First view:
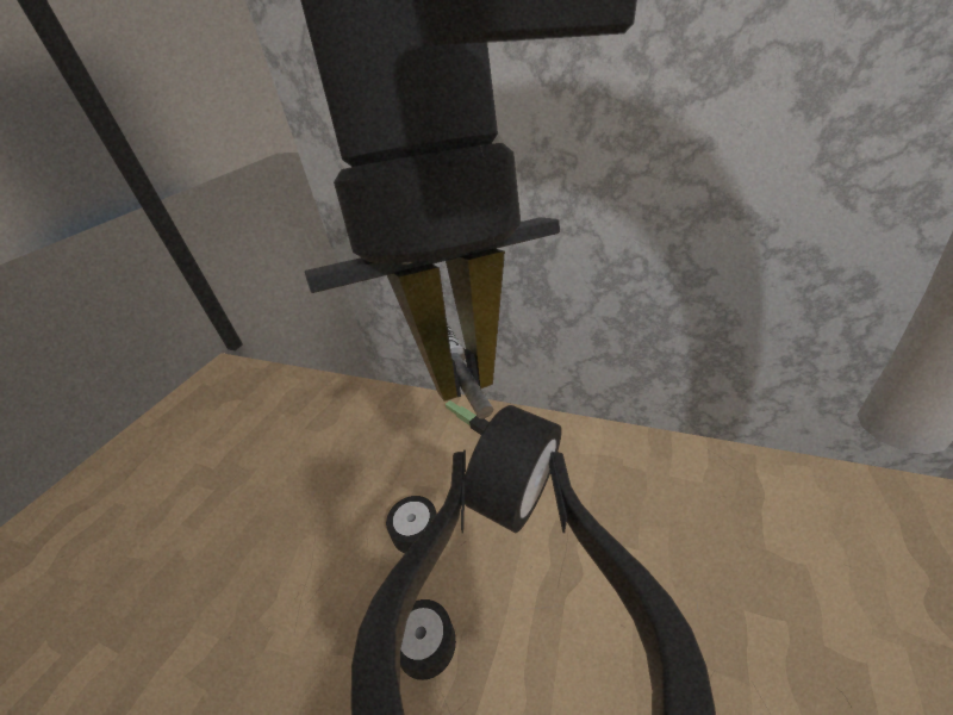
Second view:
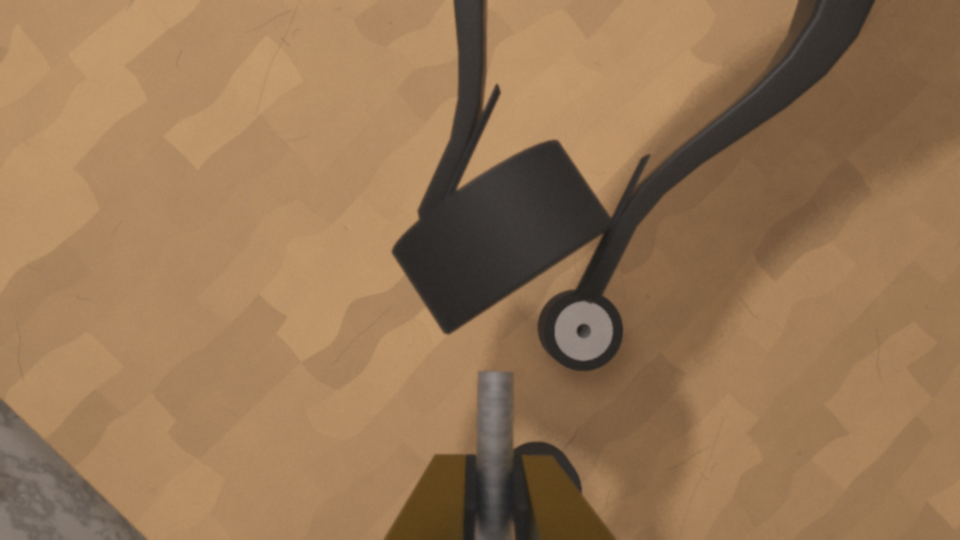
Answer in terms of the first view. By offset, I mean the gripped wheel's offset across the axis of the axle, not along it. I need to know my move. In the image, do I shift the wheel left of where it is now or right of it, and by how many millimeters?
Right of it, 7.1 mm
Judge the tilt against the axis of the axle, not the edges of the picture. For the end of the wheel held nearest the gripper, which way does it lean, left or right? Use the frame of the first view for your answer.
right
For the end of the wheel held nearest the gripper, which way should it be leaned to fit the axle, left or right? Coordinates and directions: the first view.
left
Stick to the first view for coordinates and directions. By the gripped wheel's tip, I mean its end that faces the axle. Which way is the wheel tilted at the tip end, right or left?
Left
